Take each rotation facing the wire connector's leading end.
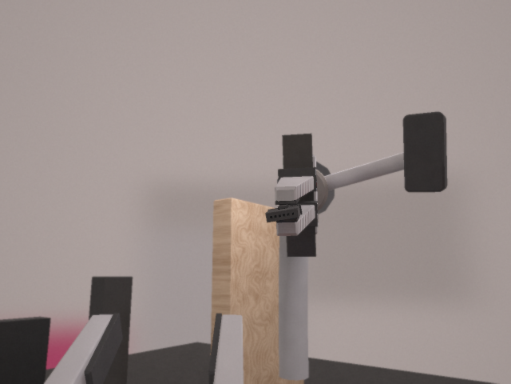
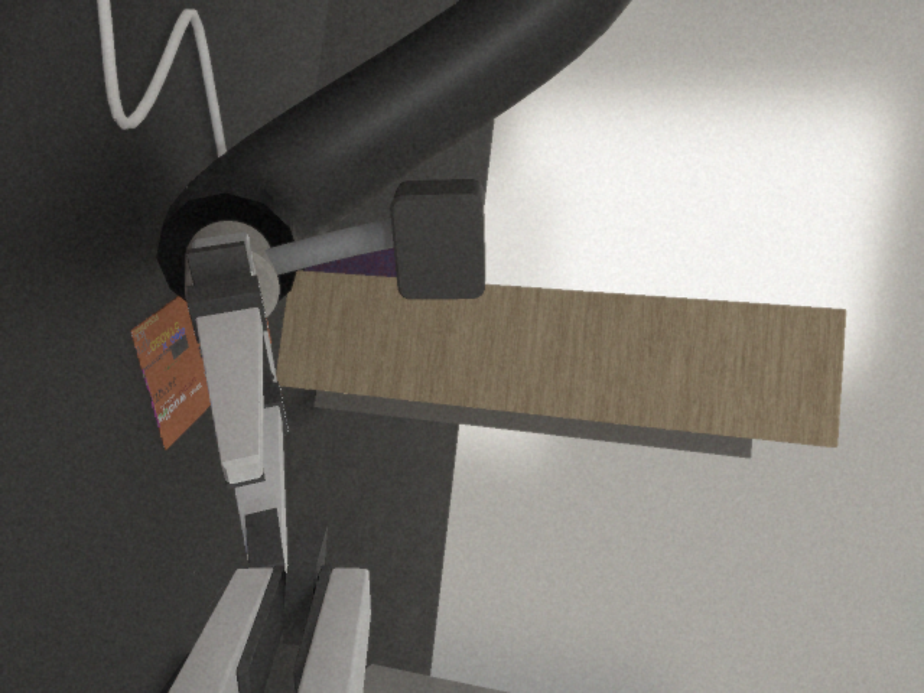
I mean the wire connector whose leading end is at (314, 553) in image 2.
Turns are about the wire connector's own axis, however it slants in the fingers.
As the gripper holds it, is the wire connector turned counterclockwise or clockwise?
Counterclockwise
